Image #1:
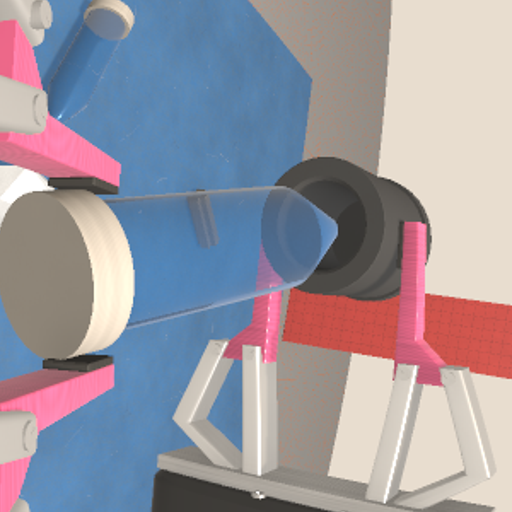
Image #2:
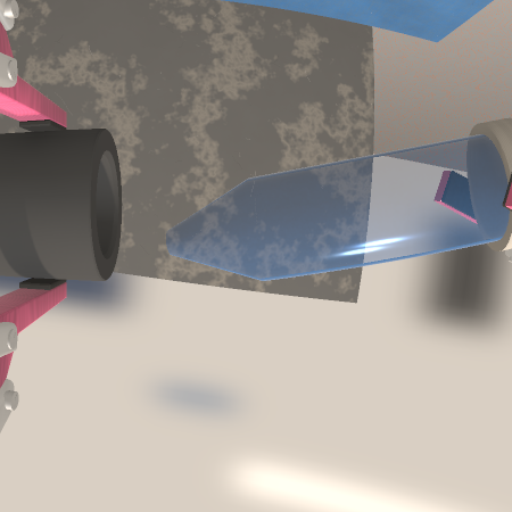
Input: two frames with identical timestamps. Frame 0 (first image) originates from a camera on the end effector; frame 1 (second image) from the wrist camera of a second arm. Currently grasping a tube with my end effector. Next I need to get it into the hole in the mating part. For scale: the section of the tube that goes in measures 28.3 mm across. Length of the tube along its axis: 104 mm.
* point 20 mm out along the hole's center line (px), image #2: (175, 204)

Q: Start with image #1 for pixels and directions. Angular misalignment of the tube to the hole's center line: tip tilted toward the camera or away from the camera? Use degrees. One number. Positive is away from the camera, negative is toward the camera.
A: -7
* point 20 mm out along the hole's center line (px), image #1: (294, 217)
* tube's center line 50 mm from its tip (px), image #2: (343, 214)

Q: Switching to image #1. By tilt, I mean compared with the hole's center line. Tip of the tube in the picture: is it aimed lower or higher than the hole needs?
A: higher
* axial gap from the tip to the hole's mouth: 19 mm
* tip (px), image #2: (169, 242)
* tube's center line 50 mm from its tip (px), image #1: (219, 247)
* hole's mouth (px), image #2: (108, 204)
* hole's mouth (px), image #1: (320, 224)
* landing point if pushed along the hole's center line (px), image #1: (350, 235)
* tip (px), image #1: (328, 229)
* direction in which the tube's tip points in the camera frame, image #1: [0.77, -0.13, 0.62]
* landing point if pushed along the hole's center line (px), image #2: (106, 241)

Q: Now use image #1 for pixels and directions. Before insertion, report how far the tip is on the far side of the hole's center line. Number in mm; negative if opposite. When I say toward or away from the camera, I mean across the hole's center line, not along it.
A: -11

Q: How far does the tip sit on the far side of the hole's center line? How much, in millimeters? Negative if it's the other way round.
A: -11
